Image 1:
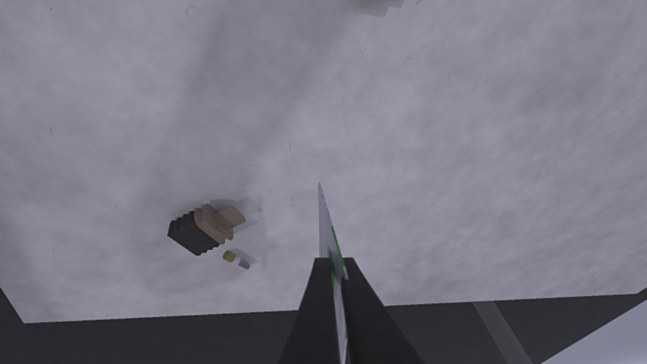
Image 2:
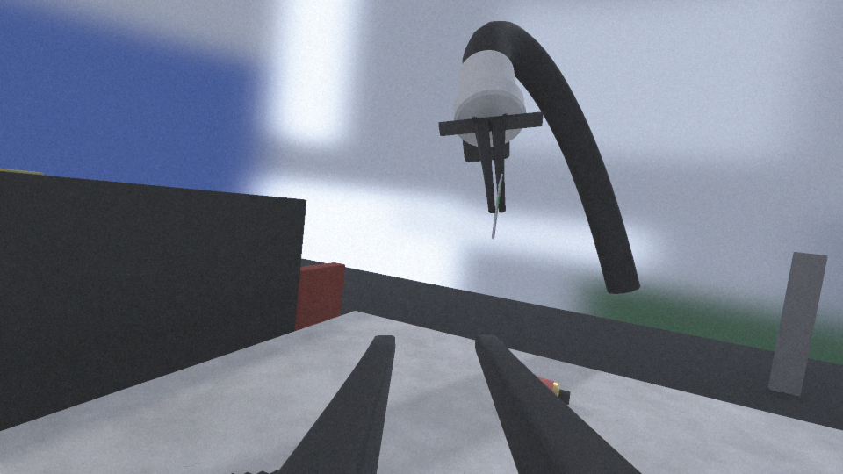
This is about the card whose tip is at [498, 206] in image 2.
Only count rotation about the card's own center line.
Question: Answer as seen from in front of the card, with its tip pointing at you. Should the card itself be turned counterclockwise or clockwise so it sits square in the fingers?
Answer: counterclockwise
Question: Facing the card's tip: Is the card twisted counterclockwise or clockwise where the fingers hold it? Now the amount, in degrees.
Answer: clockwise, 10°
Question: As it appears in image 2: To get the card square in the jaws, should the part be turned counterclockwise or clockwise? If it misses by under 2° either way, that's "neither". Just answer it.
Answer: counterclockwise
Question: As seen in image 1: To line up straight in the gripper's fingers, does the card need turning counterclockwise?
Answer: no
